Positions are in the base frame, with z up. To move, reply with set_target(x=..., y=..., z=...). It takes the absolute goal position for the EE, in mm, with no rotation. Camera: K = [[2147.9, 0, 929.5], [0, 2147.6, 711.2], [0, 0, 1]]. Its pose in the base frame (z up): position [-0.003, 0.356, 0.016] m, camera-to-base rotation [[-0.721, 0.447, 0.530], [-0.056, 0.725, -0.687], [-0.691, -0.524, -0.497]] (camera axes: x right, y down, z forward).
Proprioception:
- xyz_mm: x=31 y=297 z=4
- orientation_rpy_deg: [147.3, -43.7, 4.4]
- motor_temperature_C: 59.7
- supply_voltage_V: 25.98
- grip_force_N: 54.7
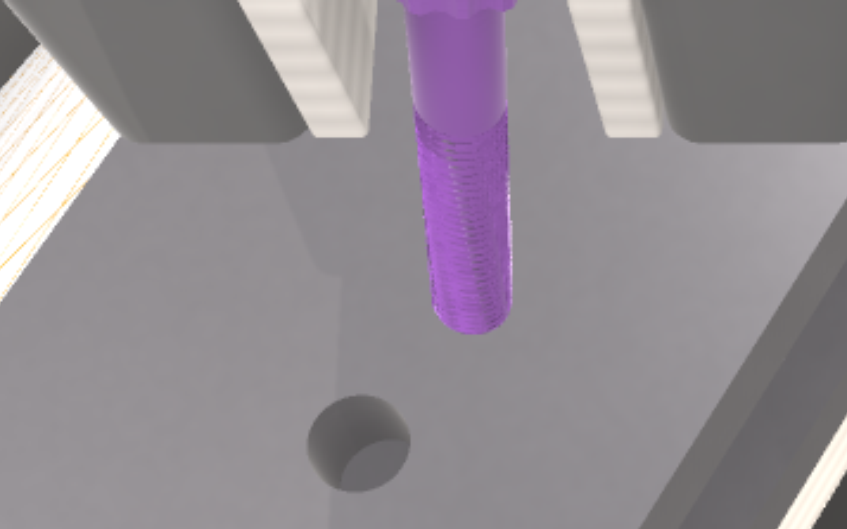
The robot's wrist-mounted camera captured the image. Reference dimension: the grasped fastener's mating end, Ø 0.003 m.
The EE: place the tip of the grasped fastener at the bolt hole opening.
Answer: set_target(x=42, y=295, z=2)
